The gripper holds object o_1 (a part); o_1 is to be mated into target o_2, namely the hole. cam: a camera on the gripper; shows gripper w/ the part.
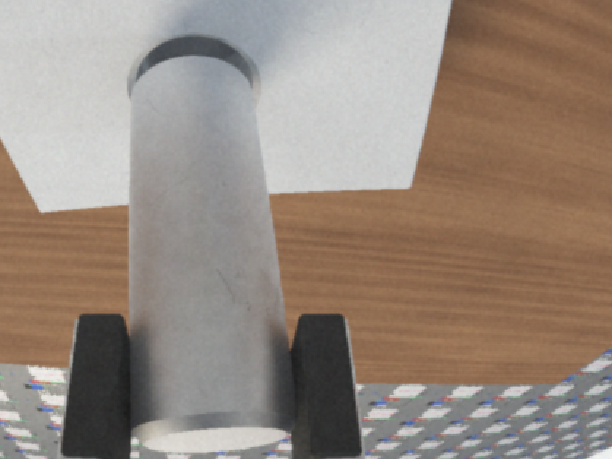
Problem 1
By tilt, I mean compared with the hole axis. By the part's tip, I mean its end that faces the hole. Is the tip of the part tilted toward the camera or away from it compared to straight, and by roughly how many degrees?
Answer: Toward the camera, 6°

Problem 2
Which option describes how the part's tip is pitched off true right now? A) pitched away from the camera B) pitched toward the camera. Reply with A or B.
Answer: B

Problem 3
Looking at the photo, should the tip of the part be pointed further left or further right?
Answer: It should be pointed further right.

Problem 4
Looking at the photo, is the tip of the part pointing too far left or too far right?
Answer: It's pointing too far left.

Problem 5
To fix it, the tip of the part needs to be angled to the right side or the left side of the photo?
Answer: It needs to be angled to the right side.

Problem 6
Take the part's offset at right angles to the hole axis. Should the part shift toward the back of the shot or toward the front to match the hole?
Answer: Toward the back

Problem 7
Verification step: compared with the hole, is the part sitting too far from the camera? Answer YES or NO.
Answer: NO
